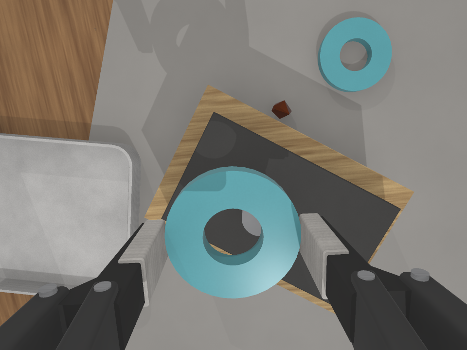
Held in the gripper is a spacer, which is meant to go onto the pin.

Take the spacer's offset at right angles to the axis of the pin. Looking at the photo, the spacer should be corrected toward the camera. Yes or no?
Yes
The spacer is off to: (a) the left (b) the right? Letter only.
a
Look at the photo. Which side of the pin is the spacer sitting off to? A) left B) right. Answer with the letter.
A
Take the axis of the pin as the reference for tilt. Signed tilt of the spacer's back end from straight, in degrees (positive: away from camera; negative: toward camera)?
+4°
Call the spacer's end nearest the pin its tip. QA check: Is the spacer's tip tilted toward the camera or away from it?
The tip is tilted 4° toward the camera.
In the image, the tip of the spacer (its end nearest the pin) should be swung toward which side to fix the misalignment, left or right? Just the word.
right
